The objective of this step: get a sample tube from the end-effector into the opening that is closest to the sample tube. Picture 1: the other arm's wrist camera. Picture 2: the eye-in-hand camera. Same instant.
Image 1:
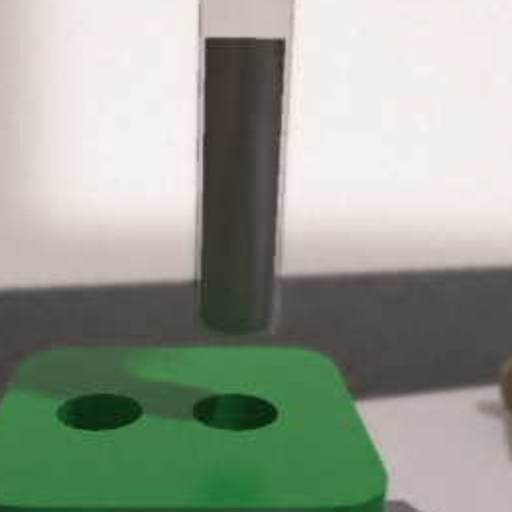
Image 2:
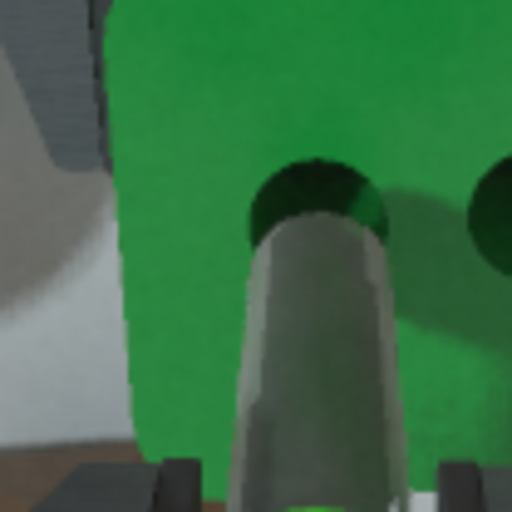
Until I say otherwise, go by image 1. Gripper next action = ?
It's lined up and straight, so guide it straight in.
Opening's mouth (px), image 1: (234, 411)
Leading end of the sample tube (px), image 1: (235, 329)
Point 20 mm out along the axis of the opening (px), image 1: (238, 270)
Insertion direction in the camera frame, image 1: [0.00, 0.94, 0.34]
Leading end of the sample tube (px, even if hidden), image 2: (320, 274)
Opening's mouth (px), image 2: (318, 225)
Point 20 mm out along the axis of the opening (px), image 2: (318, 314)
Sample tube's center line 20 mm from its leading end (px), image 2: (319, 377)
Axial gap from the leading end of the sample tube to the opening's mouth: 1.2 cm
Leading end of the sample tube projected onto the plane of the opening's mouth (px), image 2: (320, 224)
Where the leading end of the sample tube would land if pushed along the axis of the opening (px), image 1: (233, 411)
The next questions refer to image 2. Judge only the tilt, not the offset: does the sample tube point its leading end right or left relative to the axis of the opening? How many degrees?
0°
